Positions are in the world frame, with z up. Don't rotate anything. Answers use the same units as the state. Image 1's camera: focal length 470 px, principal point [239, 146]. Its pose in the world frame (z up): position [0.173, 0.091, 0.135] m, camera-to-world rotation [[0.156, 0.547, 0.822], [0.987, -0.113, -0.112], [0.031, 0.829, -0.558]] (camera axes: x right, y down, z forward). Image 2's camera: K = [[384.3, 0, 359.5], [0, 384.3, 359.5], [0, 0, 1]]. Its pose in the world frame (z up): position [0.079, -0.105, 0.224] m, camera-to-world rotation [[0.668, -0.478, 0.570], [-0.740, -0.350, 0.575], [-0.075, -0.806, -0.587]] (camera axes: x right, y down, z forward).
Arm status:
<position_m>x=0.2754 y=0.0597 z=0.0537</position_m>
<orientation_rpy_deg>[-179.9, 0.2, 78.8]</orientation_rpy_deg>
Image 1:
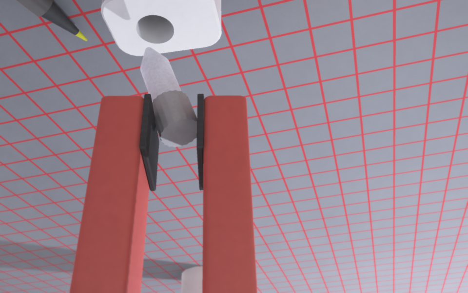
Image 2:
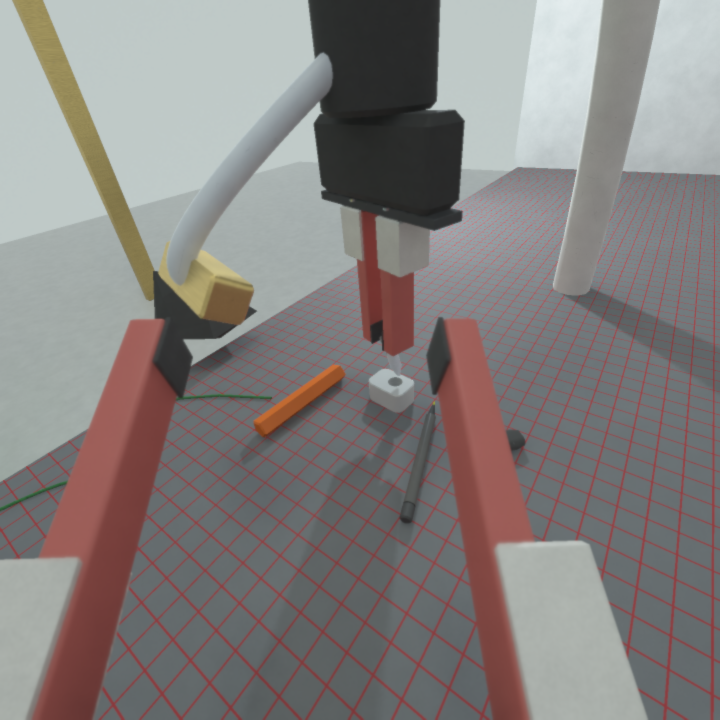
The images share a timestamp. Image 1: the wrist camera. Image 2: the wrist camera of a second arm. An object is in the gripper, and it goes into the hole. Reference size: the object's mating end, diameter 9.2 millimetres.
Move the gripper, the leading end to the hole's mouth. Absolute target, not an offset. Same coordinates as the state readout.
x=0.2733 y=0.0621 z=0.0473
